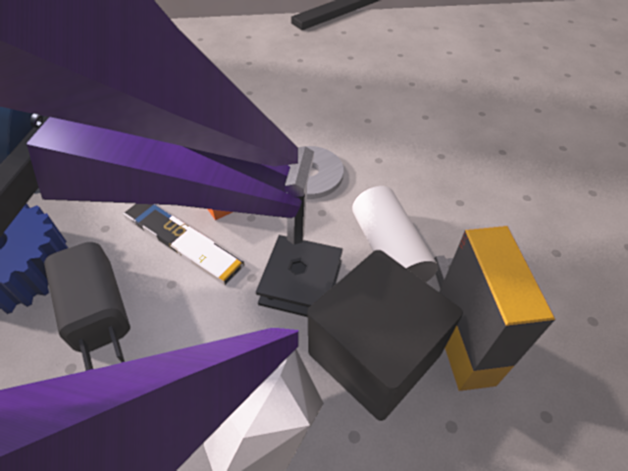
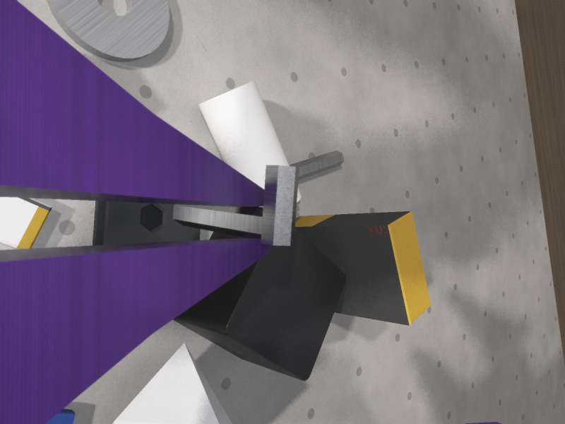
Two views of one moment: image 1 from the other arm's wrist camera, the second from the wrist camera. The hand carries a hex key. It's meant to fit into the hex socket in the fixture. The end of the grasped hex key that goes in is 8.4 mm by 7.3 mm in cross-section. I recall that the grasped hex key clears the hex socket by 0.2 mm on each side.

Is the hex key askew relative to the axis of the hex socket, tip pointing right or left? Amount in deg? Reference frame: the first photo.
2 deg left

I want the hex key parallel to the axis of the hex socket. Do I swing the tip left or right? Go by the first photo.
Right

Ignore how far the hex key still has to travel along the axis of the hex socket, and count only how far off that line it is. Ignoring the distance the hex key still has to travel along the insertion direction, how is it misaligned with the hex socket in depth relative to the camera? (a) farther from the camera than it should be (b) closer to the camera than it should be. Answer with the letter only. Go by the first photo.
a

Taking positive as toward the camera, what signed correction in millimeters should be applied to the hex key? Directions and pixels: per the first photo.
+1 mm

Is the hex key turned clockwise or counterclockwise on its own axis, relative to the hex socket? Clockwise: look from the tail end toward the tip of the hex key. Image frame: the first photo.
Counterclockwise

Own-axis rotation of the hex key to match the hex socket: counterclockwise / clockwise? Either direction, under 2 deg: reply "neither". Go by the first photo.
Clockwise

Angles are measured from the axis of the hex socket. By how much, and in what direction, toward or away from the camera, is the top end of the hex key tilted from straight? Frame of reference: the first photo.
8° toward the camera

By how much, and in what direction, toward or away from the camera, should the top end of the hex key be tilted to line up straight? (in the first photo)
8° away from the camera
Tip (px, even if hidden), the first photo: [295, 237]
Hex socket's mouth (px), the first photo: [298, 266]
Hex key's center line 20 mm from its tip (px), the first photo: [296, 213]
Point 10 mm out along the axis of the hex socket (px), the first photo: [297, 254]
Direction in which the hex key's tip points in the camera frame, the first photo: [-0.05, 0.51, 0.86]
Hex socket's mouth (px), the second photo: [153, 217]
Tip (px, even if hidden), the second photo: [182, 212]
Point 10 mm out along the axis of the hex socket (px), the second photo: [167, 216]
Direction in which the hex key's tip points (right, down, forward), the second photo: [-0.72, -0.08, 0.69]
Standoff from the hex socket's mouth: 22 mm
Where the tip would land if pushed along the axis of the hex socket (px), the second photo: [151, 214]
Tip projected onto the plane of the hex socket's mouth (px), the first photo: [297, 264]

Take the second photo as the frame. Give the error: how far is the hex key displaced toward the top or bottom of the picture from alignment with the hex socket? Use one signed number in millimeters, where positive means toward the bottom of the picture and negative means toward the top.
-1 mm

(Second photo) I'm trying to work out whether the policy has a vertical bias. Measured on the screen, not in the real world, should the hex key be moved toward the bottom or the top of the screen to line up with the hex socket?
Bottom

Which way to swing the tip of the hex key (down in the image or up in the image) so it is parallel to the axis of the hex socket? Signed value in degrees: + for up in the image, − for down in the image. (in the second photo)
-7

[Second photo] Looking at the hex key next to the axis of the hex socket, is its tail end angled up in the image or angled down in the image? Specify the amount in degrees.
7 deg down
